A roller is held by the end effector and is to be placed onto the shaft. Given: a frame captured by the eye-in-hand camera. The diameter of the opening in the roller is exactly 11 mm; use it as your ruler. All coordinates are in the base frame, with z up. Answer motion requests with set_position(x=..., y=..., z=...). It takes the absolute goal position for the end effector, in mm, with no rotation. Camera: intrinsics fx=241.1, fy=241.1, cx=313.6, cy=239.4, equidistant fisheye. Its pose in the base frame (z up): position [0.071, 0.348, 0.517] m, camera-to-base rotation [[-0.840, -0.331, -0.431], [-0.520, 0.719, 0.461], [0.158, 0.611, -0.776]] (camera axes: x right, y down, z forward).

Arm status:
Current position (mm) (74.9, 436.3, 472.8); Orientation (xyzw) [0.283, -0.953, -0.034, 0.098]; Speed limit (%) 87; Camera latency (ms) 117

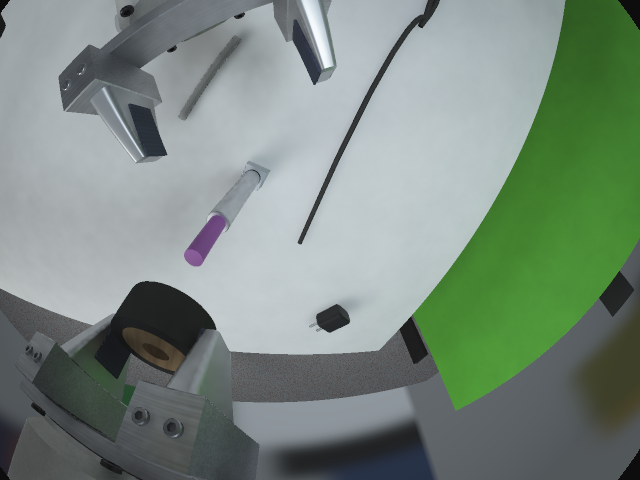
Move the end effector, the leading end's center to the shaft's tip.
set_position(x=72.8, y=429.8, z=444.0)
